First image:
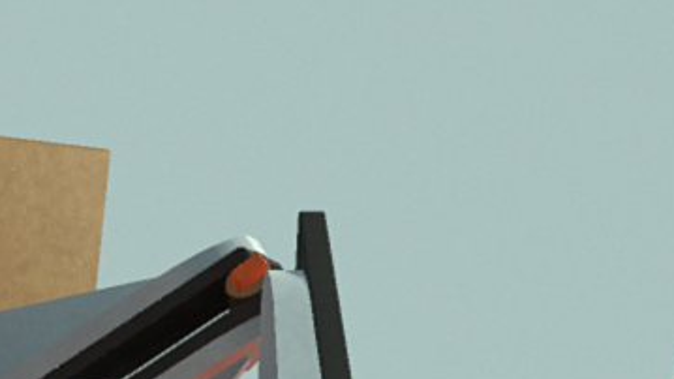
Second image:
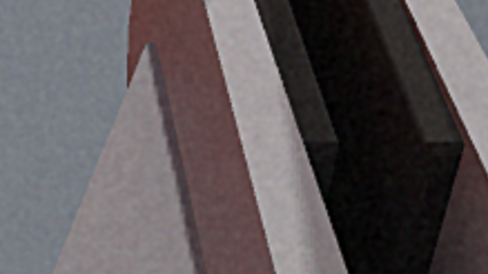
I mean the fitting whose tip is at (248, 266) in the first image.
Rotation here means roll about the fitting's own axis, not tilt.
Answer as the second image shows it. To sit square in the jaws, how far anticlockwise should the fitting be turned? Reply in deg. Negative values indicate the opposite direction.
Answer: 5.6

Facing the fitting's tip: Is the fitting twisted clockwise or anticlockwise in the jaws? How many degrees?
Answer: anticlockwise, 5.6°

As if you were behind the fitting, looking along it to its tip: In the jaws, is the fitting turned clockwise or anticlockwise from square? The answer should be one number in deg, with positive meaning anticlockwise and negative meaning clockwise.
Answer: -5.6
